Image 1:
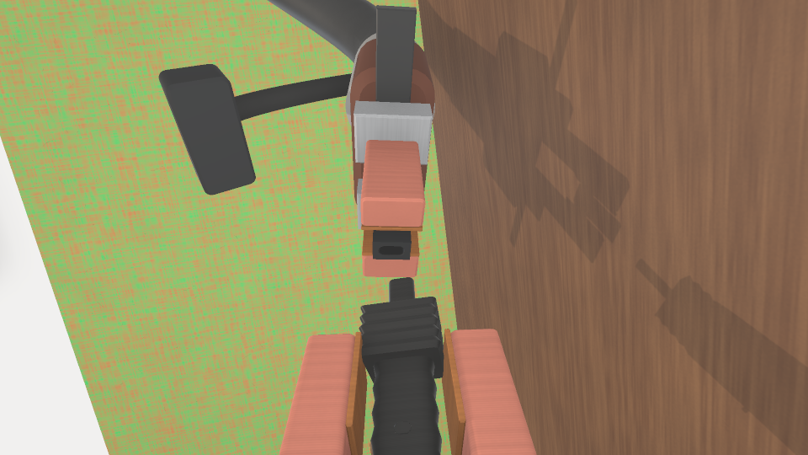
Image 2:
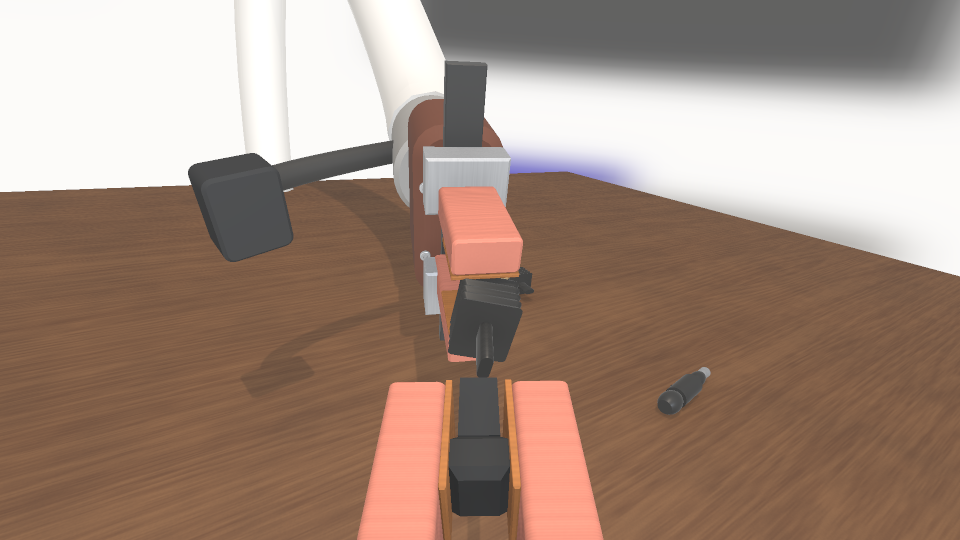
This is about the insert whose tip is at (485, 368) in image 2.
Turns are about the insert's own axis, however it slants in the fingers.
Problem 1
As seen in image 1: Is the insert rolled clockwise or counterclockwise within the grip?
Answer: Counterclockwise
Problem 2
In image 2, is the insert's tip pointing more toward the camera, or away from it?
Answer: Toward
